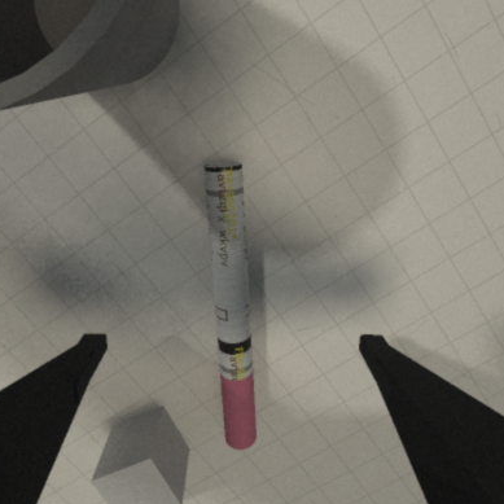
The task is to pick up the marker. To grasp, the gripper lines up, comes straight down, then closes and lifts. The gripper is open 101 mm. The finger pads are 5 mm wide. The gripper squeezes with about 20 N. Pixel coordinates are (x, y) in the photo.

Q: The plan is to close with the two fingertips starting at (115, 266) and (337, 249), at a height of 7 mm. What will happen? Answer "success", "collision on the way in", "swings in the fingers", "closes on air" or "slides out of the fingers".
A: success
